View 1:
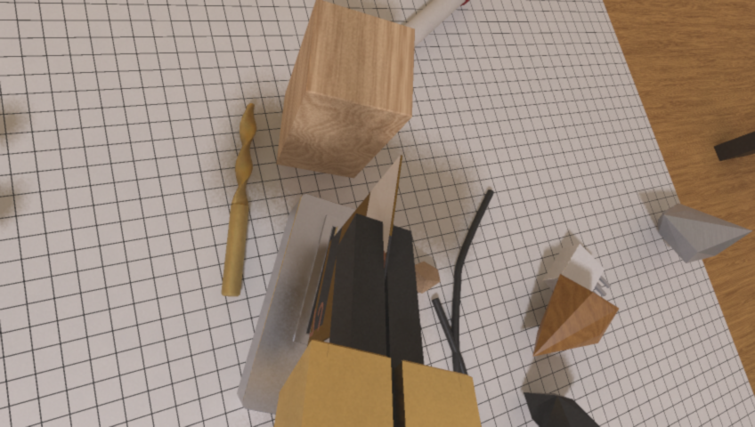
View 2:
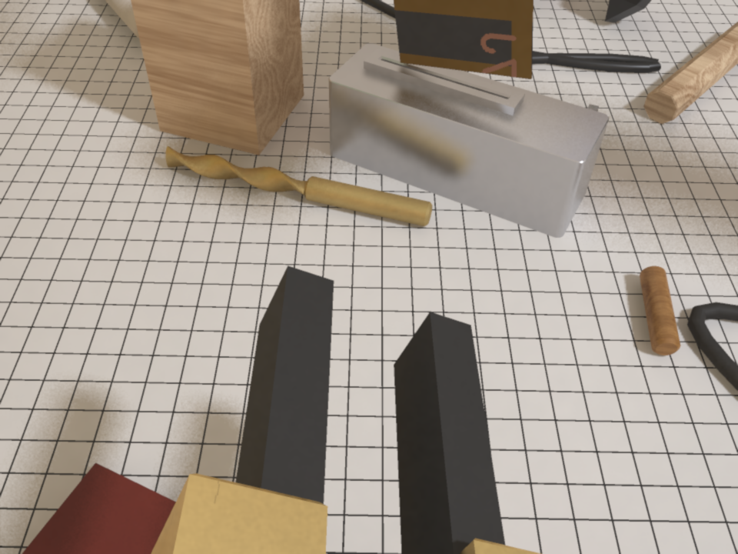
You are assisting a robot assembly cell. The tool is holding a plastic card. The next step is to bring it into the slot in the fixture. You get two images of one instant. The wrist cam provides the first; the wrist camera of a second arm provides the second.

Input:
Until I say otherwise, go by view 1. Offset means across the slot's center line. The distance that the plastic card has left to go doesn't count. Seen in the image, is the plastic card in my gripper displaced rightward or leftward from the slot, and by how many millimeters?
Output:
Leftward, 2.5 mm

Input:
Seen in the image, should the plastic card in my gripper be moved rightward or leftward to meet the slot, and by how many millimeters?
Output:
Rightward, 2.5 mm

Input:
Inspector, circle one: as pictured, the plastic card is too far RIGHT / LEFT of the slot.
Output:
Left

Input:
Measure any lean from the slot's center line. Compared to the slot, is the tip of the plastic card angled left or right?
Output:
Left.

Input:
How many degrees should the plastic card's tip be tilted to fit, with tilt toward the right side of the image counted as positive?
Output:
2°

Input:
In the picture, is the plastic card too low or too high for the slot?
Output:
It's too low in the picture.

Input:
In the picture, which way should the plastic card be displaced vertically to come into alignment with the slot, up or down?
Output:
Up

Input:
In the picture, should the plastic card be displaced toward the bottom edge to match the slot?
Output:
No

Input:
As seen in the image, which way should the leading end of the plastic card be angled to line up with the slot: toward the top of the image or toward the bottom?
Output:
top
